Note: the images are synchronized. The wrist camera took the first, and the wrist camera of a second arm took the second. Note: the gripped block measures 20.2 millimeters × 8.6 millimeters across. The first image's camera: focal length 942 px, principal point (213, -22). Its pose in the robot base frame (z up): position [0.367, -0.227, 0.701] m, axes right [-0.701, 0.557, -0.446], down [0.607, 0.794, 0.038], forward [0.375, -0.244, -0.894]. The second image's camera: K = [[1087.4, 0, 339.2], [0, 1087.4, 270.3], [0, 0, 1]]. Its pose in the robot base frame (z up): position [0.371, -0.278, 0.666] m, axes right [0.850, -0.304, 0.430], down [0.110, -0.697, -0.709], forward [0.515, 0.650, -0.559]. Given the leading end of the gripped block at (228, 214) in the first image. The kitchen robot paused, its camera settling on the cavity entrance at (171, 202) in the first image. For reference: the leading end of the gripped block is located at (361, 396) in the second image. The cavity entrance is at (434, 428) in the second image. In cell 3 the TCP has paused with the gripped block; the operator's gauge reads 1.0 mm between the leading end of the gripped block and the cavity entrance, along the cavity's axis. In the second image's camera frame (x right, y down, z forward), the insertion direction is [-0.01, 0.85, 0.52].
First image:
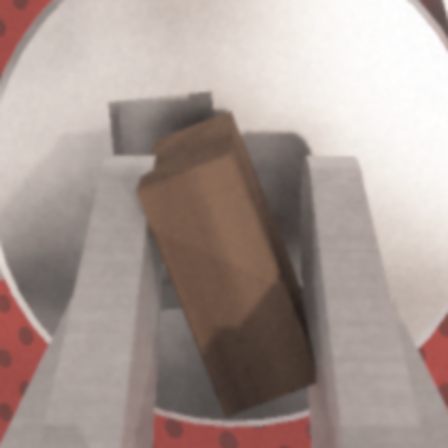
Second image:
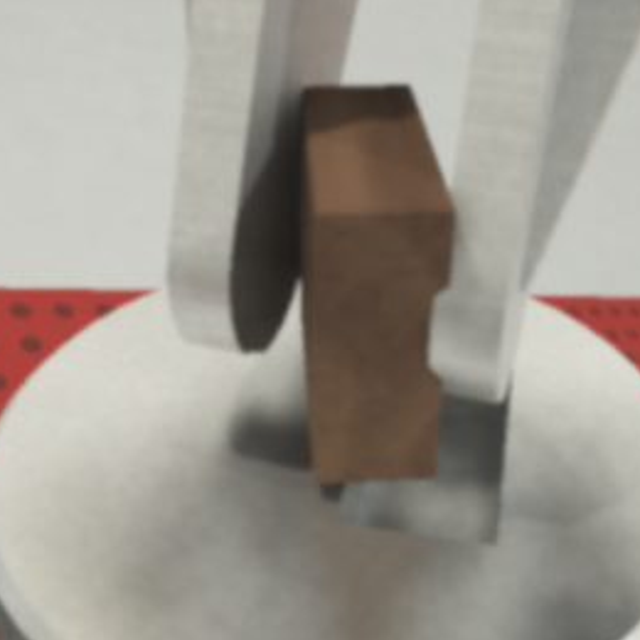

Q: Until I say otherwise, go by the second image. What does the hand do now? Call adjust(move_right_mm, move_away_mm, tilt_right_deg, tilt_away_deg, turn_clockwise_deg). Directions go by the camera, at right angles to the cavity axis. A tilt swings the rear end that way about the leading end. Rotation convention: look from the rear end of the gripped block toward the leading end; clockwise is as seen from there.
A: adjust(5.8, -2.2, 0, 0, 15)
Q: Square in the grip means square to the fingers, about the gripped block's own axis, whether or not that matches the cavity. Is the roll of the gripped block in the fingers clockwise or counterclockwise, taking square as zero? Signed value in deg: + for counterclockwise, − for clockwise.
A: 21
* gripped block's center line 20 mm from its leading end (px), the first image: (228, 278)
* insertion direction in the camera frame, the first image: [0.02, -0.02, 1.00]
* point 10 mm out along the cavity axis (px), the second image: (442, 321)
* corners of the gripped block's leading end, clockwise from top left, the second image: (300, 325), (399, 322), (434, 481), (314, 487)
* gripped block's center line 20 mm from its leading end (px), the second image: (368, 166)
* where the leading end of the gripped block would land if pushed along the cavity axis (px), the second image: (361, 406)
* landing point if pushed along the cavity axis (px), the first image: (228, 211)
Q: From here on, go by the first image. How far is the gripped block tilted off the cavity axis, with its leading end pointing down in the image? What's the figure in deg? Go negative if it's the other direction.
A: 0
